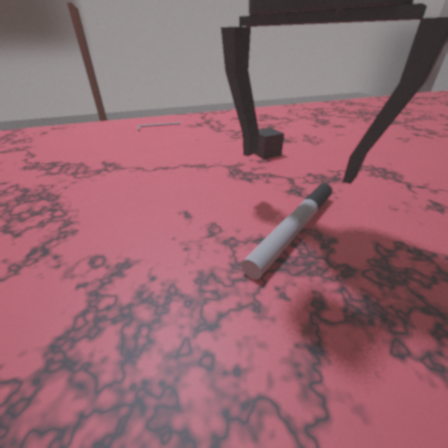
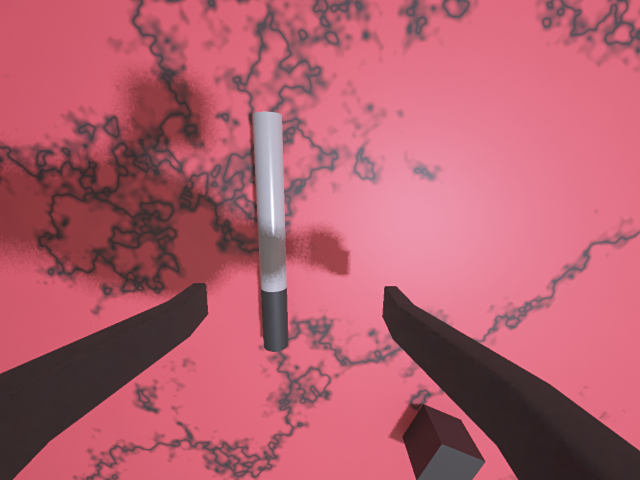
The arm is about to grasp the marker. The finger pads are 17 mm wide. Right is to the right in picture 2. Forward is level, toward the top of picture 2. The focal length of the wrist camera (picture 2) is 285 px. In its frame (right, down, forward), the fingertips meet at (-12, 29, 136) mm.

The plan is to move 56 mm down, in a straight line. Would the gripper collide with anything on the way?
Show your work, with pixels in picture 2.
Path of the gripper's tip: (295, 300) to (302, 265)
Height above the table: 48 mm to -8 mm
After 49 mm, a finger hits the table at (365, 280).
Answer: Yes.

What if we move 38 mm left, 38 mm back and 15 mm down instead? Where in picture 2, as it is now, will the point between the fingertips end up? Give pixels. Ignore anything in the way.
(230, 352)
